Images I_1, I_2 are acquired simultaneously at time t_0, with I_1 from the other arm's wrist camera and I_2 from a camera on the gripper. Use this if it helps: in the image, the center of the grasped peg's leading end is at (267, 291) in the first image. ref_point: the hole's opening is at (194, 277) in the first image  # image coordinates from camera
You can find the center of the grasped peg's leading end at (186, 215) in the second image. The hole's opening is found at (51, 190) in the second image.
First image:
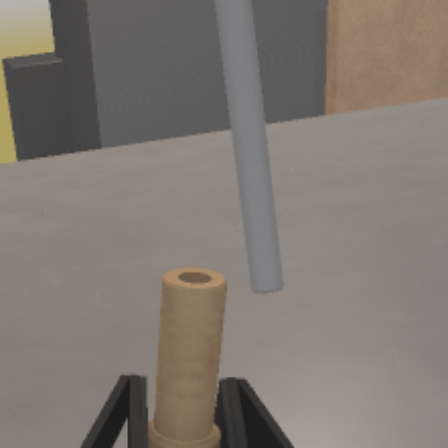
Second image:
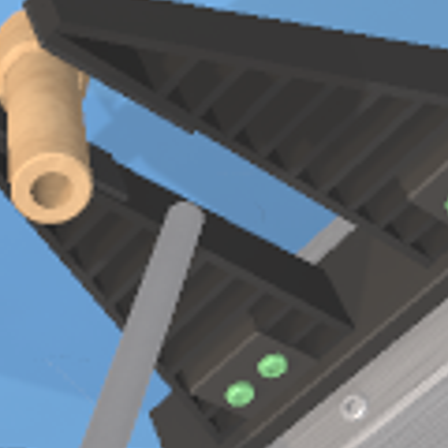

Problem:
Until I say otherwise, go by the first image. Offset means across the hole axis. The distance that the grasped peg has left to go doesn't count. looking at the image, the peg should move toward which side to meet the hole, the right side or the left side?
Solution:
the left side
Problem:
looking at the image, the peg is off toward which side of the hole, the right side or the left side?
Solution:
the right side
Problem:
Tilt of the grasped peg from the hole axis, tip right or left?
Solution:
right
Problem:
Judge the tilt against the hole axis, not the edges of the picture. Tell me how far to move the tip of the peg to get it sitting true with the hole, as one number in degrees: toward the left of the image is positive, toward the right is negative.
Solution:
13°
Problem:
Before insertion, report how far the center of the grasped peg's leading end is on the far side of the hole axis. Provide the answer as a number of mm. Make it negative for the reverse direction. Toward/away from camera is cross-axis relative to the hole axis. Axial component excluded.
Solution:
-13.0
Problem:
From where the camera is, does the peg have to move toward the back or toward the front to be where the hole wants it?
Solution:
back
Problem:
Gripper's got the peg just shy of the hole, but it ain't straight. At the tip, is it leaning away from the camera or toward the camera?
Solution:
Toward
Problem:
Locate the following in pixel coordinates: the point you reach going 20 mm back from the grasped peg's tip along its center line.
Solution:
(250, 149)
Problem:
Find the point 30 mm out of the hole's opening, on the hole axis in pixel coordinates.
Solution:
(210, 83)
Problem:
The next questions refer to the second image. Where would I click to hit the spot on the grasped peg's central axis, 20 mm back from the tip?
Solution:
(154, 305)
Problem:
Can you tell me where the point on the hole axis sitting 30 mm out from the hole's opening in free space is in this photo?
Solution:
(64, 331)
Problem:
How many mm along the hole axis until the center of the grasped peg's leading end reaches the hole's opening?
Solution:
3.5 mm
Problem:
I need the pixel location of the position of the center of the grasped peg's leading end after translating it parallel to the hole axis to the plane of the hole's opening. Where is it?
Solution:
(183, 201)
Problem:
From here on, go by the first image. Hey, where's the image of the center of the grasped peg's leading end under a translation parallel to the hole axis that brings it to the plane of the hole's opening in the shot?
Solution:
(265, 313)
